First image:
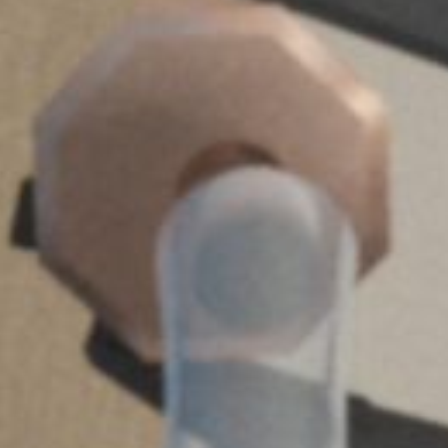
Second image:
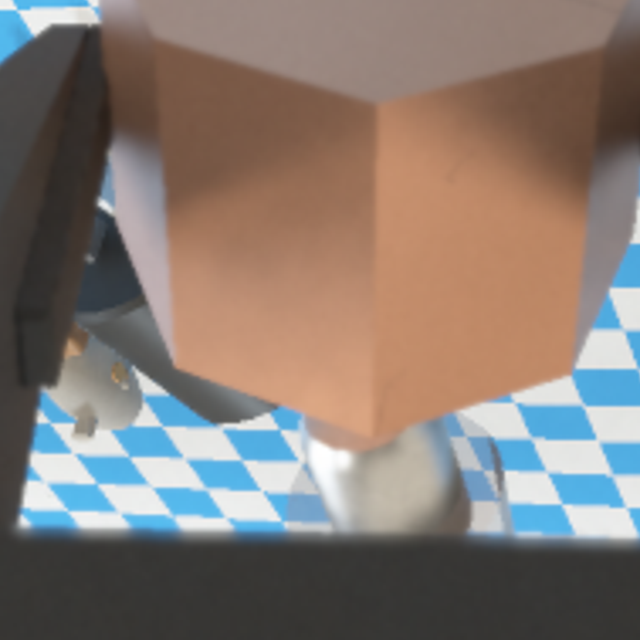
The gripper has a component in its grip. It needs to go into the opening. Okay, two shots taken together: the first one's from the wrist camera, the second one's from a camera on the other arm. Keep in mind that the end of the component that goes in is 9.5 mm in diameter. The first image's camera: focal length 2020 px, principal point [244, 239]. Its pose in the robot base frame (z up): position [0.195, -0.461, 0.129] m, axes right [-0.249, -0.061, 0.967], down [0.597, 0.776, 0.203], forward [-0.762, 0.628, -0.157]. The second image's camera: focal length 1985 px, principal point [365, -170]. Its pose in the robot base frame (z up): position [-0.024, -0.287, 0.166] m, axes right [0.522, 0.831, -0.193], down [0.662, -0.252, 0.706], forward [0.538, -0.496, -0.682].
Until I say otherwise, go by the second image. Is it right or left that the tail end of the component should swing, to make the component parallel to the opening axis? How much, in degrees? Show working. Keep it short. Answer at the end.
Tip at [362, 403]
10 mm back along its center line: [399, 507]
If it were straight, that would be at [361, 501]
The difference has a component of 38.4 px right
At about 14.64 px/mm, that's 38.4 / 14.64 = 2.6 mm
Its tail end leans asin(2.6 / 10) = 15° that way, so its tip points left
So: 15° left

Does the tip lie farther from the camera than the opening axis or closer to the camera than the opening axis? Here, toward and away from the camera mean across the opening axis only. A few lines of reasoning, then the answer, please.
Tip at [362, 403], opening at [376, 274]
Gap along the axis ≈ 10.4 mm
Pushed straight in, it lands at [364, 292]
Its miss has a component of 17.9 px closer to the camera
Scale that way ≈ 11.83 px/mm
Offset = 17.9 / 11.83 = 1.5 mm
So: Closer

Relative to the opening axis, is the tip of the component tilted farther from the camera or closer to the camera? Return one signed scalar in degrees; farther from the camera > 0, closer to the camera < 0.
4

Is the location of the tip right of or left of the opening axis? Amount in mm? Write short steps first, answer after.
Tip at [362, 403], opening at [376, 274]
Gap along the axis ≈ 10.4 mm
Pushed straight in, it lands at [364, 292]
Its miss has a component of 11.6 px left
Scale that way ≈ 15.85 px/mm
Offset = 11.6 / 15.85 = 0.7 mm
So: 0.7 mm left
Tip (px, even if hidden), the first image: [256, 215]
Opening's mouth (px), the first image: [233, 198]
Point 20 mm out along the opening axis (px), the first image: [238, 236]
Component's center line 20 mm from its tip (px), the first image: [255, 331]
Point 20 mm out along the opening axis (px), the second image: [372, 479]
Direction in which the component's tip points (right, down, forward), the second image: [-0.25, -0.84, -0.48]
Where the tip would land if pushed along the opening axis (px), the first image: [253, 196]
